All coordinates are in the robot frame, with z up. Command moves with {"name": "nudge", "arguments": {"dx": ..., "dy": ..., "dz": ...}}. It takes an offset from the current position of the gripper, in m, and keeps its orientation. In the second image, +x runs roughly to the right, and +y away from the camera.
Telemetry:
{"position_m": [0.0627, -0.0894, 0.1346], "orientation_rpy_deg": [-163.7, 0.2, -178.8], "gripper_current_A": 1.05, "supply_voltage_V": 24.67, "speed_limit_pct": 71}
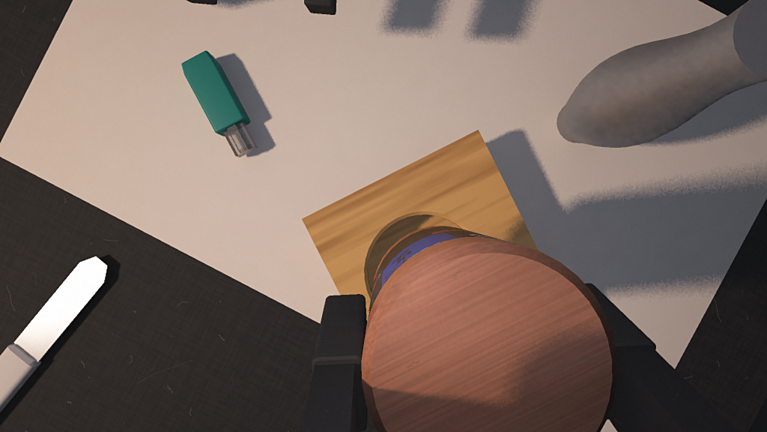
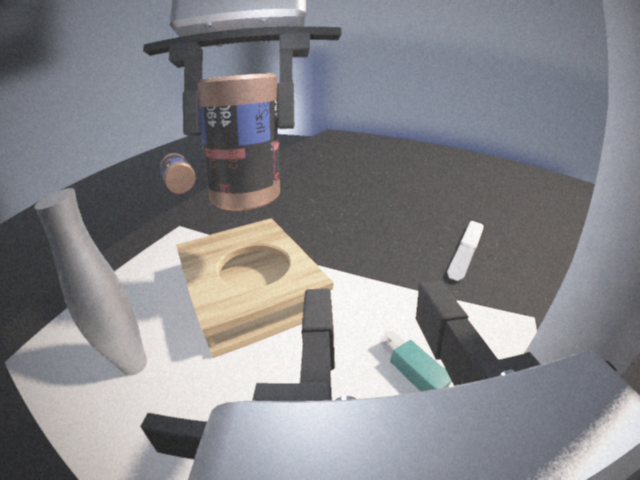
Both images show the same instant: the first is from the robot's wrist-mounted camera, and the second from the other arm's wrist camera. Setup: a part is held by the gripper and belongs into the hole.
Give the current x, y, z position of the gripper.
[0.0627, -0.0894, 0.1346]
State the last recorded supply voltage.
24.67 V
